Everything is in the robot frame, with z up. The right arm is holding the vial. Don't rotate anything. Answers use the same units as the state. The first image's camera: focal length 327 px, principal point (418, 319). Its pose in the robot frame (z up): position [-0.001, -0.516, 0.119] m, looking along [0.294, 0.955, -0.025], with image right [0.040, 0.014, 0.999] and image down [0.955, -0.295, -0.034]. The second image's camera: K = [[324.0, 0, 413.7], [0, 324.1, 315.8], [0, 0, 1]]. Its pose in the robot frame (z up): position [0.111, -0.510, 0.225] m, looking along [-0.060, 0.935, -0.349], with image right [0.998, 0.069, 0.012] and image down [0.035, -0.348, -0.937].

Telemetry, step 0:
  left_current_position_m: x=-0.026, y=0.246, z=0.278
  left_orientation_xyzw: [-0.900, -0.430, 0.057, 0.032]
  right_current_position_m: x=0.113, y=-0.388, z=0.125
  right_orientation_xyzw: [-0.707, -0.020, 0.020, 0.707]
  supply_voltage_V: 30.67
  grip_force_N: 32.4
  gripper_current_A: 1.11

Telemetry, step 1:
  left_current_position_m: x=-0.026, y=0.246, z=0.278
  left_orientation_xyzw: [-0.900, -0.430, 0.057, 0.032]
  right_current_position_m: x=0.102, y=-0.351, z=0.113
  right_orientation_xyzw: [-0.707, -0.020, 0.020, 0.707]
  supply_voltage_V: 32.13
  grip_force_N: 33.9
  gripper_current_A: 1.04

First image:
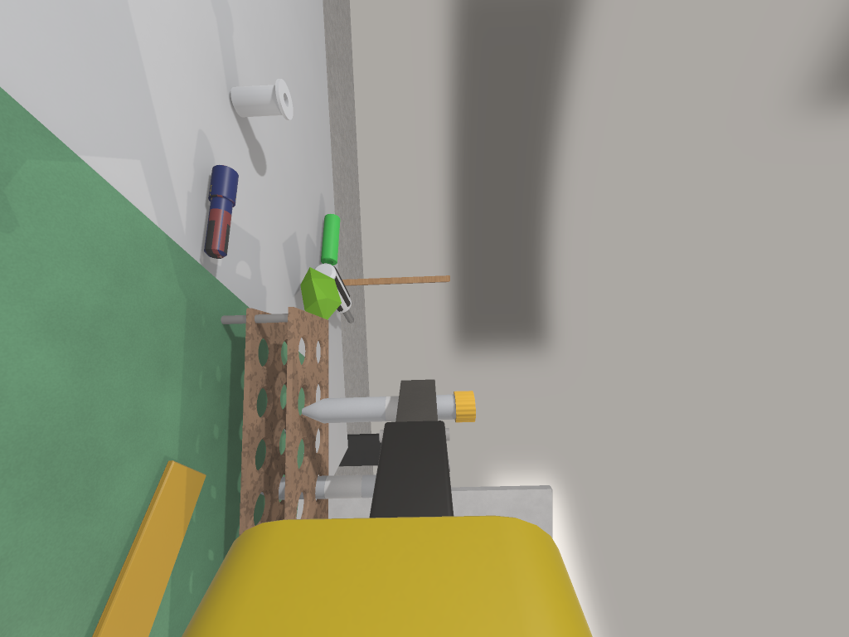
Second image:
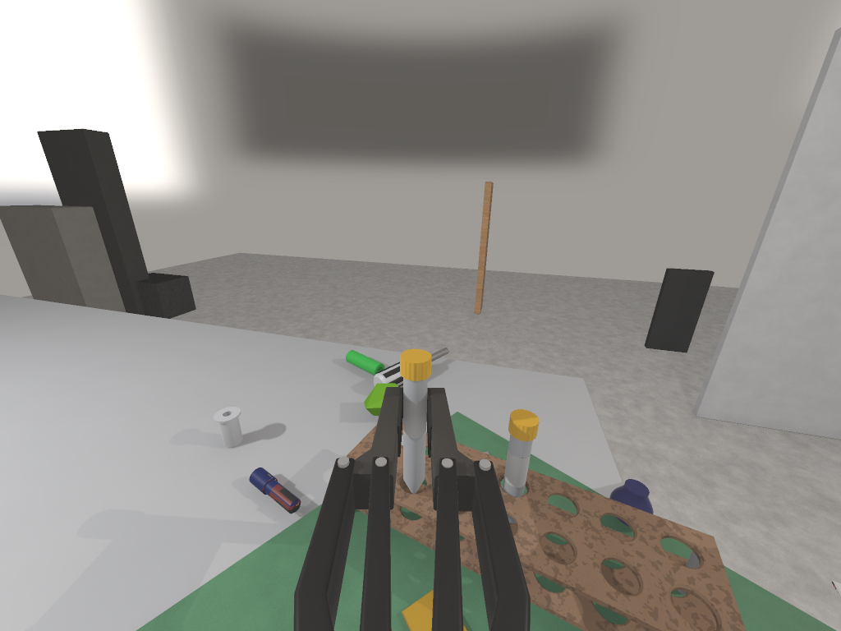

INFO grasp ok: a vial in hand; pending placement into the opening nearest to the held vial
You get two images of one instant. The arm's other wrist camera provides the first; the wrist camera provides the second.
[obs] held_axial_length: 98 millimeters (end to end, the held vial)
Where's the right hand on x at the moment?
0.102
